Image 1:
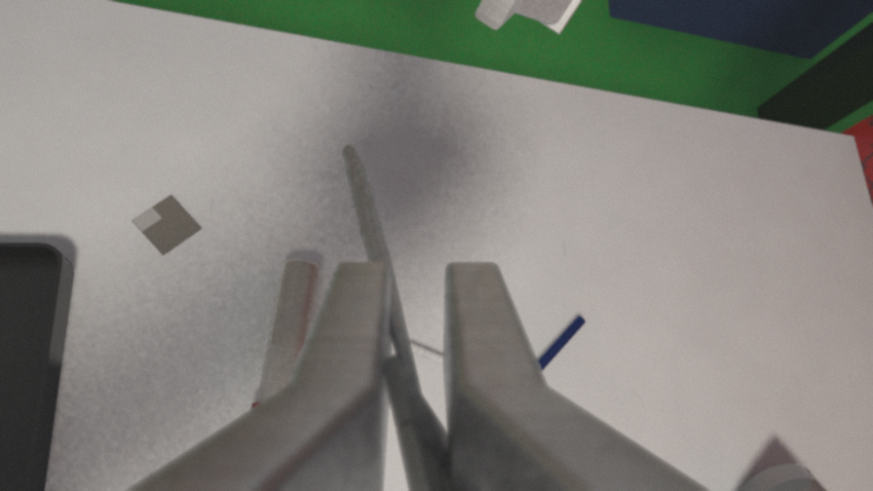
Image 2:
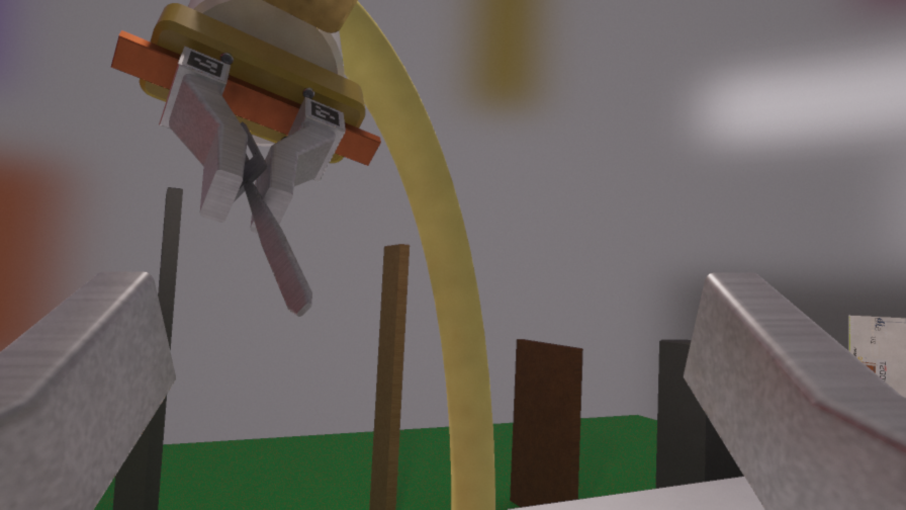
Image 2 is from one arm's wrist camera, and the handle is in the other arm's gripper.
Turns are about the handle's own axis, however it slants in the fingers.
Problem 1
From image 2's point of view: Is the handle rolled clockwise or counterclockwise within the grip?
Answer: clockwise
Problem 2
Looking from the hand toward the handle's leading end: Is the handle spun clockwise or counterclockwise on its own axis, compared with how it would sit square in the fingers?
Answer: counterclockwise
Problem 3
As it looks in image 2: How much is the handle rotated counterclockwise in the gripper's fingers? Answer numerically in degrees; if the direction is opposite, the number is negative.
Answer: -22.0
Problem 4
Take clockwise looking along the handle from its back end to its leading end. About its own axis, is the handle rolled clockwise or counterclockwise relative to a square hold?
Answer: counterclockwise
